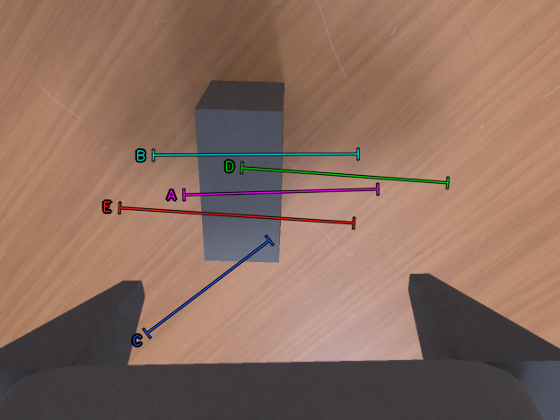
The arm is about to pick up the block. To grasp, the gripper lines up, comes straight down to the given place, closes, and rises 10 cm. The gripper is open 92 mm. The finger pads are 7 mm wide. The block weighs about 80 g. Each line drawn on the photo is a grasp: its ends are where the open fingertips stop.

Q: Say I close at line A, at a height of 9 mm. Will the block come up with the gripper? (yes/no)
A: yes
